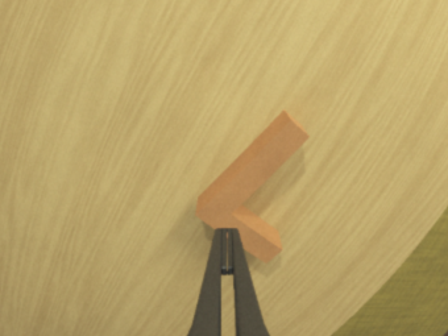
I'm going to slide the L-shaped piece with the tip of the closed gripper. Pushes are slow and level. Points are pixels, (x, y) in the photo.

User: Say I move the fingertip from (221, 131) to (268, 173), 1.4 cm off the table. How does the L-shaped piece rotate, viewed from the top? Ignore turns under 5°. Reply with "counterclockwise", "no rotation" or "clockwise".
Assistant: clockwise
